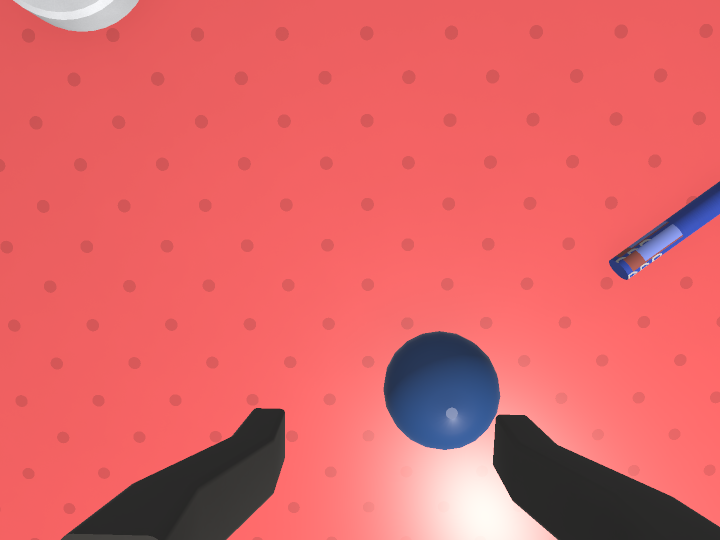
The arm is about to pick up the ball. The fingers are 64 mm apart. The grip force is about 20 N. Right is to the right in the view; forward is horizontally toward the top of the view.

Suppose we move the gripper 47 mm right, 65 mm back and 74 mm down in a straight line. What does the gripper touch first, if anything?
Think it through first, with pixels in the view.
Path of the gripper's tip: (389, 438) to (476, 492)
Height above the table: 165 mm to 91 mm
Nothing is in the way.
Answer: Nothing
